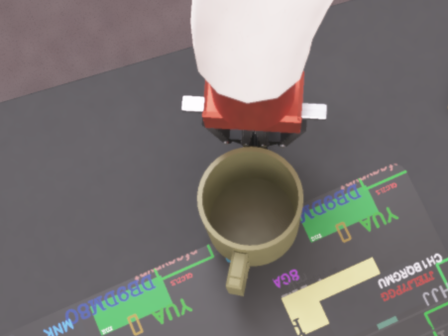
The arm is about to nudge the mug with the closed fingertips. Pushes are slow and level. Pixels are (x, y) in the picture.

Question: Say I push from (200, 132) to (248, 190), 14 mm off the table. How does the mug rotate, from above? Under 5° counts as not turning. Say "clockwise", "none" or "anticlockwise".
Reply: clockwise
